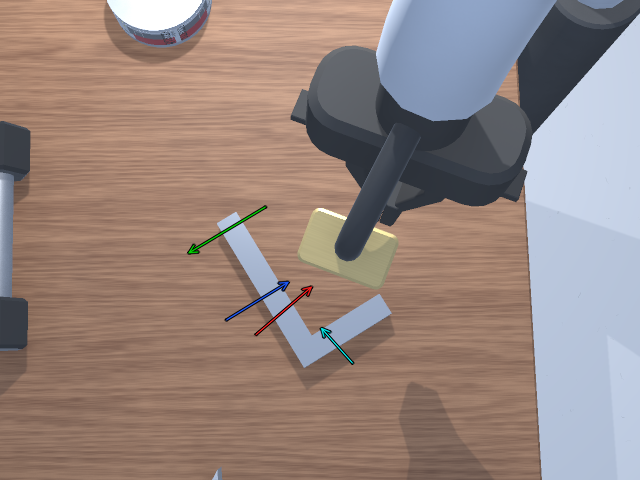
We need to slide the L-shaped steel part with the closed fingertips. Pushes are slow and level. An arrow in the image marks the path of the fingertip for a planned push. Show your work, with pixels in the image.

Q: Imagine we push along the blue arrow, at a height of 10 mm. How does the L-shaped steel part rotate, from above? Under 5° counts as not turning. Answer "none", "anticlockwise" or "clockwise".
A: Center of mass: (295, 301)
Path: (226, 319) to (287, 282)
Looking along the push, its line passes 16 mm left of the center of mass.
Pushing on the left turns it clockwise.
Answer: clockwise
